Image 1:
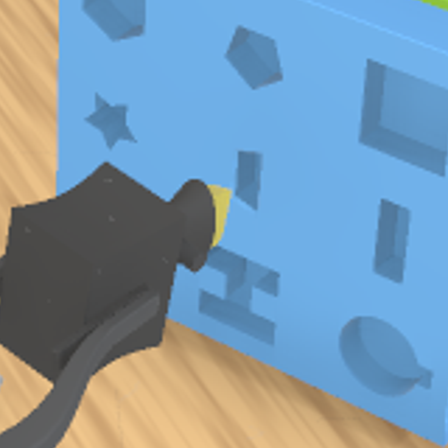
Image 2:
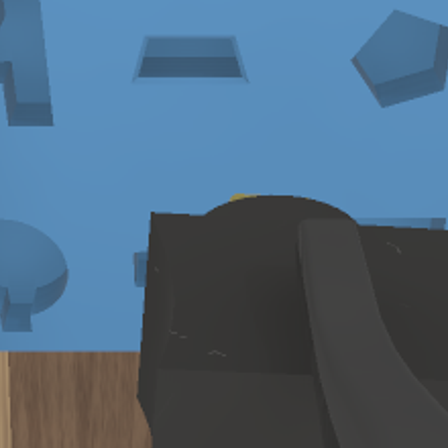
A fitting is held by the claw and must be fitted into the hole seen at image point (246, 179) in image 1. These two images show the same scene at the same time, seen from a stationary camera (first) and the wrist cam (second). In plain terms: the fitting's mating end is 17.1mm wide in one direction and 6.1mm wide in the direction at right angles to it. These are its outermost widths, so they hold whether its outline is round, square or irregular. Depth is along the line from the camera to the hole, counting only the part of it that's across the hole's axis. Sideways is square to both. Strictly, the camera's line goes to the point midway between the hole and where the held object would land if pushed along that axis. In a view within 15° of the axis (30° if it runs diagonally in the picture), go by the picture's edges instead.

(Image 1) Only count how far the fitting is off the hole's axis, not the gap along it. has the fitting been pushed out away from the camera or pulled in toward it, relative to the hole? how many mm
pulled in toward the camera, 17.1 mm

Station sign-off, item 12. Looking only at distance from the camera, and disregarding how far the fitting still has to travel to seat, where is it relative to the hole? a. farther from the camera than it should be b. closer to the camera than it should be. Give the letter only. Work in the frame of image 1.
b

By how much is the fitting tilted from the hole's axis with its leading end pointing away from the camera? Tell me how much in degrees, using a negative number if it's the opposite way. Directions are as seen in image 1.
-1

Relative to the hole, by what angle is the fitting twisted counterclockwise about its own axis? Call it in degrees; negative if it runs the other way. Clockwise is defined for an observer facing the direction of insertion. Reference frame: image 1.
-6

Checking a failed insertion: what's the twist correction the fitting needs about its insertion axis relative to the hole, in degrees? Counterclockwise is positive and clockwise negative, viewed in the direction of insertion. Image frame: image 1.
6°

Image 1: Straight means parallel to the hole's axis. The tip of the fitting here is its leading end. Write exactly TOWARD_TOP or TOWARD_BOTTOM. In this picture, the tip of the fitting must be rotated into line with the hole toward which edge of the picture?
TOWARD_TOP

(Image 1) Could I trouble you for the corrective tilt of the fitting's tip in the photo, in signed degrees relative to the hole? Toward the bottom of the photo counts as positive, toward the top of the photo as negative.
-8°

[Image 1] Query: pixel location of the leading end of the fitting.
(219, 208)

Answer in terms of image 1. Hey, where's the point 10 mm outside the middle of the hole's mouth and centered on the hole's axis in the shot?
(223, 197)

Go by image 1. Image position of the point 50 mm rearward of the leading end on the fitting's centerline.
(79, 282)

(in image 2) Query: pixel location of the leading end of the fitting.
(270, 210)

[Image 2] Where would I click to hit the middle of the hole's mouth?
(189, 60)

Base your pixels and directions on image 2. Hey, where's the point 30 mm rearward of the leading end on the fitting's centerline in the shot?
(300, 312)

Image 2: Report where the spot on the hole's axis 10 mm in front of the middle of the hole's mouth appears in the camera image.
(189, 85)

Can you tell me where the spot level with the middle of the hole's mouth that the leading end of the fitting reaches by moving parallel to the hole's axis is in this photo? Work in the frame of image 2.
(260, 122)

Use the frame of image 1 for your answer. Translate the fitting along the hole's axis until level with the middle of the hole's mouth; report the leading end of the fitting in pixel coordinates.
(287, 155)

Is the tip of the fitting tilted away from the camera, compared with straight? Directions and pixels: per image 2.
Yes

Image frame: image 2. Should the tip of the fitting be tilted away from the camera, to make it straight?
No

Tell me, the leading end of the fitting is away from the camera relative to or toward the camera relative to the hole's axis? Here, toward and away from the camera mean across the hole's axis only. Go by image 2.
Away

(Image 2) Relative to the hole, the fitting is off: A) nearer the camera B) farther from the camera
B
